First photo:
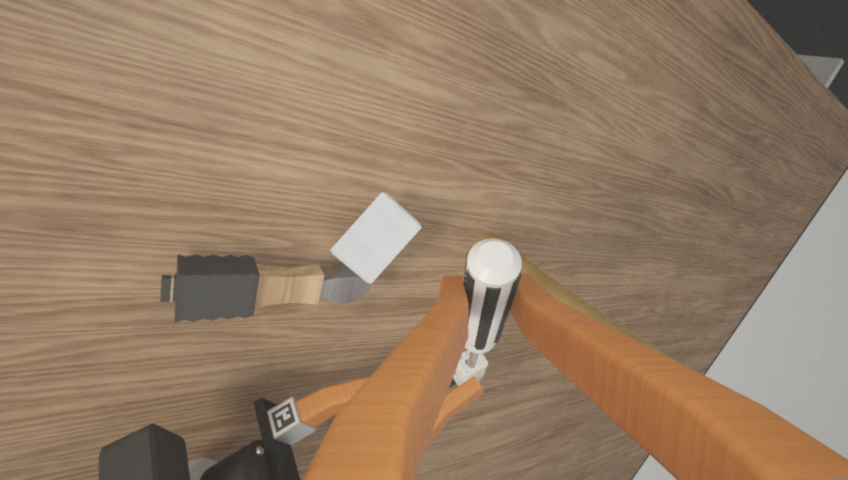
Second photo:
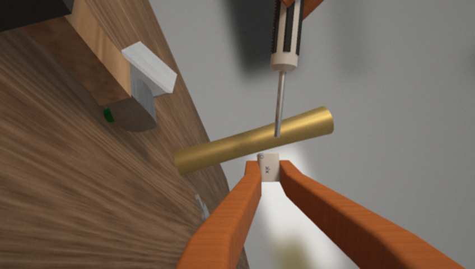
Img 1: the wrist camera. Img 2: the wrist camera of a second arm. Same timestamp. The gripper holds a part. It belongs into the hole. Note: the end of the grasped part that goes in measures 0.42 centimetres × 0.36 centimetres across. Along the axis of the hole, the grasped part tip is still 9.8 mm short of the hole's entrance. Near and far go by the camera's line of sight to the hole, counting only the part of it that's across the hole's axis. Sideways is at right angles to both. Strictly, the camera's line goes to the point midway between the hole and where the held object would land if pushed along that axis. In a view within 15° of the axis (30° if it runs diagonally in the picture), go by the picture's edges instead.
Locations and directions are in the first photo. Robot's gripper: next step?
Swing the part's back end 2.2° right and 11.6° to the far side, pivoting on its tip. Roll it 9.3° counterclockwise, as seen from its back end. Shift the part 0.0021 m left and 0.0060 m to the far side. Then guide it straight in.
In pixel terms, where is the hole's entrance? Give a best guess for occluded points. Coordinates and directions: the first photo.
[468, 362]
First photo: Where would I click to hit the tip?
[471, 364]
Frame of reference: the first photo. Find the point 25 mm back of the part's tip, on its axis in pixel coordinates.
[475, 349]
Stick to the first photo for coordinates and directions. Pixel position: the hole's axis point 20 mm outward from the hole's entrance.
[474, 344]
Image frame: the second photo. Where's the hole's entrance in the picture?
[268, 153]
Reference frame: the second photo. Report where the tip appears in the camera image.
[276, 137]
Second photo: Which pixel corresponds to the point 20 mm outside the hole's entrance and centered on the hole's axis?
[267, 122]
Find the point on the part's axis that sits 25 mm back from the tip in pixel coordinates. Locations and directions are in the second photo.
[280, 98]
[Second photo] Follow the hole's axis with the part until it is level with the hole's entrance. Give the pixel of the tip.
[277, 152]
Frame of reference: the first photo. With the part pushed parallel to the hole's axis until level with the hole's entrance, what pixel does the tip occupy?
[468, 373]
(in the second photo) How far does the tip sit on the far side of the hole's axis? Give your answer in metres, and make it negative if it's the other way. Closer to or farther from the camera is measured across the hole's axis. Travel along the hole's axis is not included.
-0.0024
